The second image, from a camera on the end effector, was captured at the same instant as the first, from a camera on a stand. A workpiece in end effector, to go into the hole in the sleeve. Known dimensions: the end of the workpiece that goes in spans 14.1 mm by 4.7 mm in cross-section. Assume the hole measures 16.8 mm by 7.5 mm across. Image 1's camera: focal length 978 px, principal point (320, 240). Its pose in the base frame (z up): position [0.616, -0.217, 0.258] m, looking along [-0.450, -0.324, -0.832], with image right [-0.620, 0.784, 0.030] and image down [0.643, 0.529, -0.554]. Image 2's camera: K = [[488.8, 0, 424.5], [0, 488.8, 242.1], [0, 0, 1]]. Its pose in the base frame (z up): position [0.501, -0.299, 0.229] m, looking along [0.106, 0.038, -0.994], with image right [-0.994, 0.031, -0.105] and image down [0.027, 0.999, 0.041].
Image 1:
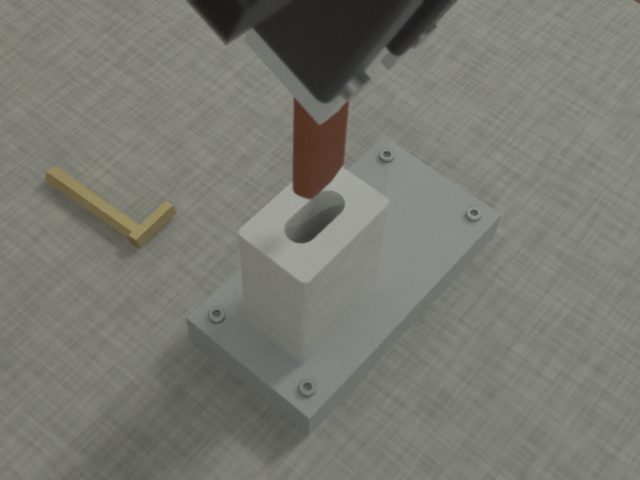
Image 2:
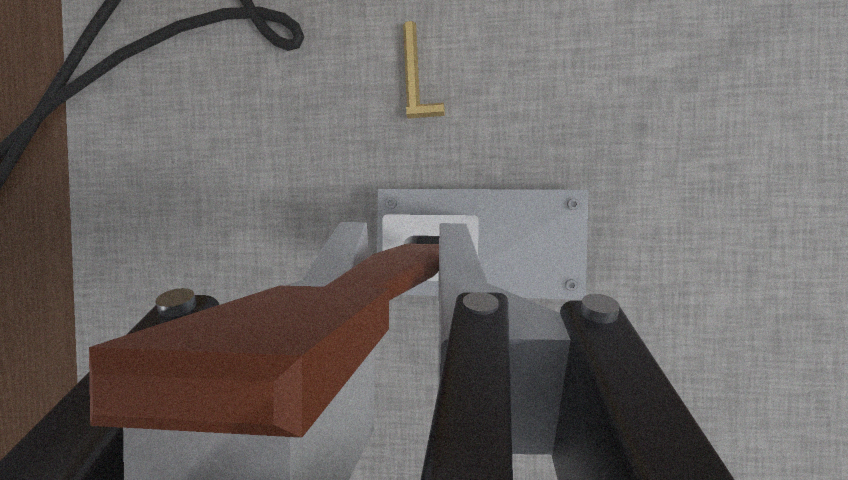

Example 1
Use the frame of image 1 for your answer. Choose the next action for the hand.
It's lined up and straight, so push it straight in.

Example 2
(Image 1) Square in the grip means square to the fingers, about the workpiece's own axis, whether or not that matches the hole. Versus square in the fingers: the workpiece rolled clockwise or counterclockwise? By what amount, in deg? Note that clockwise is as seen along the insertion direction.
0°
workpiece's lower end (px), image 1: (317, 186)
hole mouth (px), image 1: (314, 216)
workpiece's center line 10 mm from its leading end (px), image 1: (319, 156)
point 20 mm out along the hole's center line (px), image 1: (317, 160)
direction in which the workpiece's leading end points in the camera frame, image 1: [-0.03, 0.56, 0.83]
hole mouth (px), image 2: (429, 247)
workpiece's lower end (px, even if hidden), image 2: (425, 251)
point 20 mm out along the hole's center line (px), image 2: (422, 251)
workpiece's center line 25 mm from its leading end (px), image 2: (415, 257)
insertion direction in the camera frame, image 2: [0.10, -0.04, 0.99]
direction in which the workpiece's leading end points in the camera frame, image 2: [0.10, -0.04, 0.99]
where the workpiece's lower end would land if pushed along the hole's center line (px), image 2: (429, 249)
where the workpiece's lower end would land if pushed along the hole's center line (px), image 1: (316, 217)

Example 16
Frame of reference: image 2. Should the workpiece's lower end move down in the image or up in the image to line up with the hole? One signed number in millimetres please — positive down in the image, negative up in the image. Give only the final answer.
0
